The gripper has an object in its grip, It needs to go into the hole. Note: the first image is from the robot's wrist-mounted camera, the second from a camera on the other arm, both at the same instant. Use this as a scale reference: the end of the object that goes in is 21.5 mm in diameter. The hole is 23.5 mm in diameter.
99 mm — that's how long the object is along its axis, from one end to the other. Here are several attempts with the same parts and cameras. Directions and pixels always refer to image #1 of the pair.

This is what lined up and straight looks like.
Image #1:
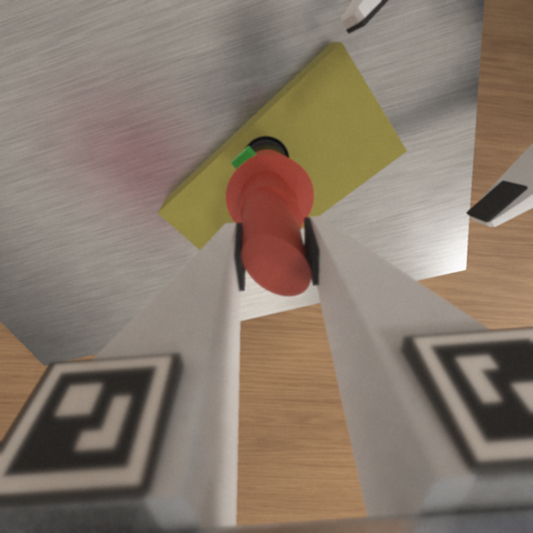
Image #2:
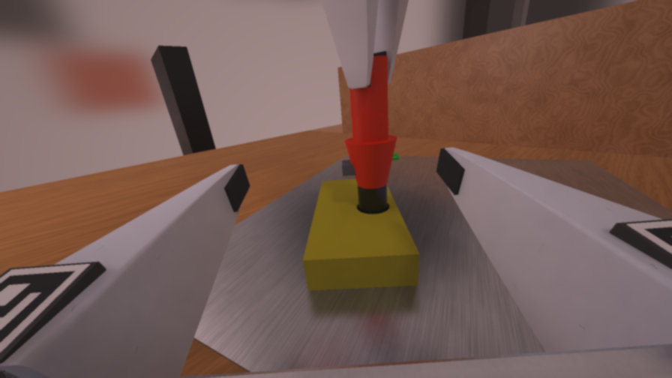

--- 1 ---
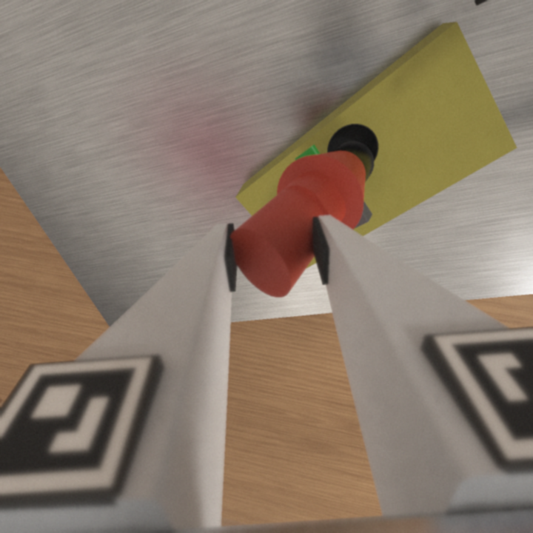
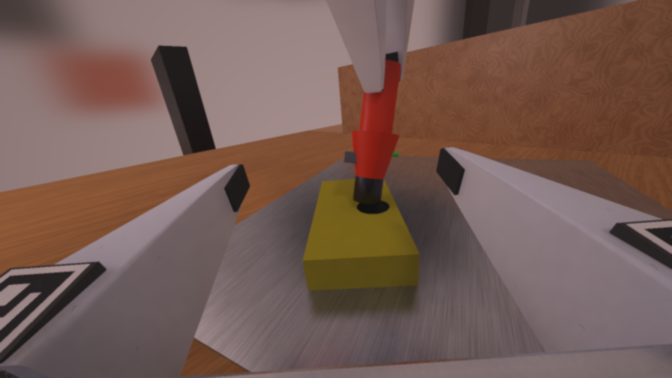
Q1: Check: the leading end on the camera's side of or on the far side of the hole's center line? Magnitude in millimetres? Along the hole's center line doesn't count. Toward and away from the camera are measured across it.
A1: far side, 5 mm

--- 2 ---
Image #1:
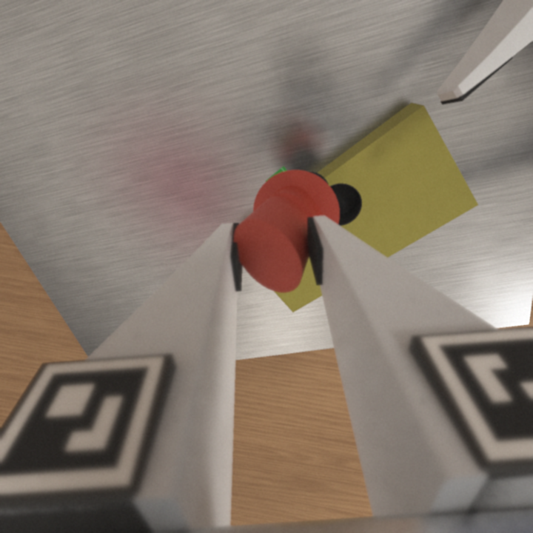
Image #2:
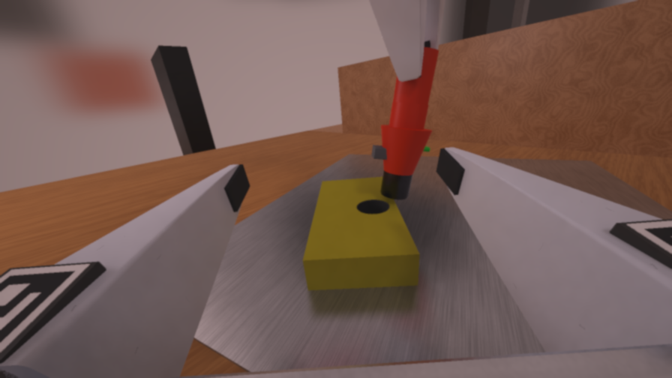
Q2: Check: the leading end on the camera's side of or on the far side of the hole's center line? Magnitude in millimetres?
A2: camera's side, 13 mm

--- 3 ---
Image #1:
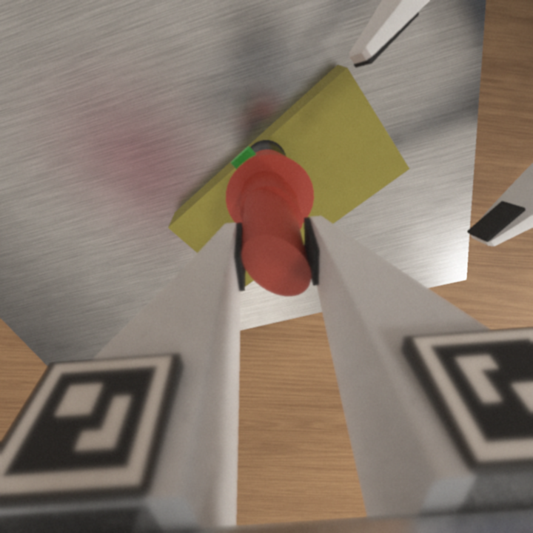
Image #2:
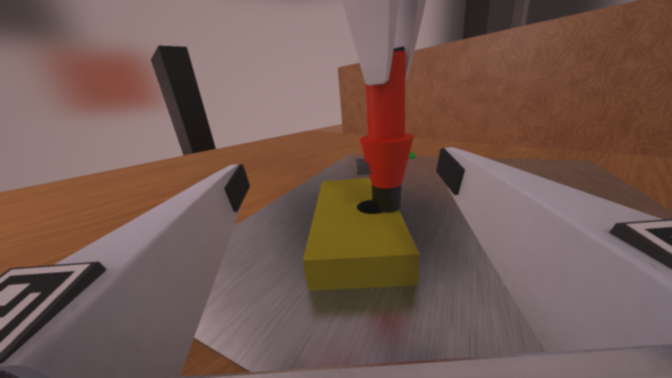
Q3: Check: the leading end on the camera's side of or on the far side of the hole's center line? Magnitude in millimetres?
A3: camera's side, 10 mm

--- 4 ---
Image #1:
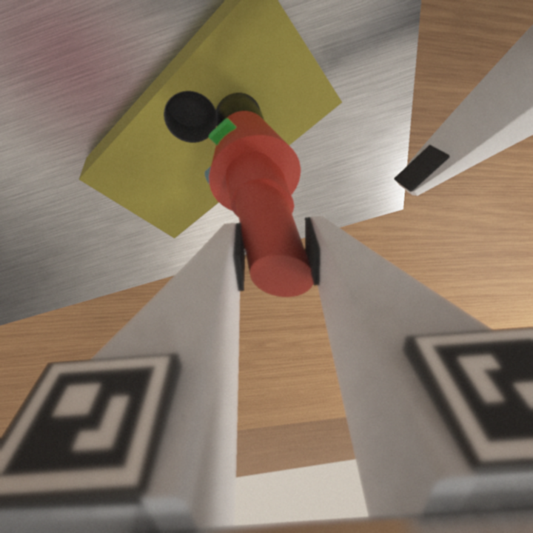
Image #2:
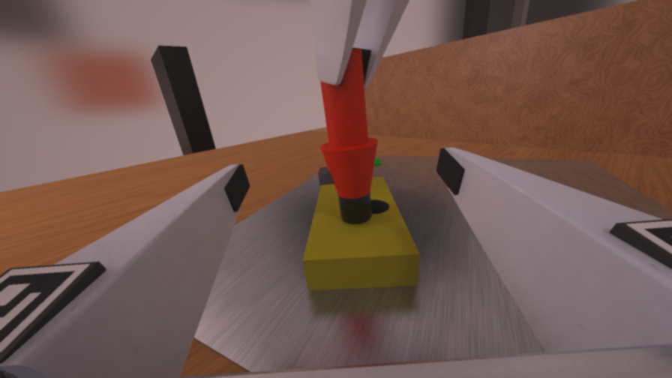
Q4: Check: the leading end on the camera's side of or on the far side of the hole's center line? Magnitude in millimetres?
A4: camera's side, 1 mm
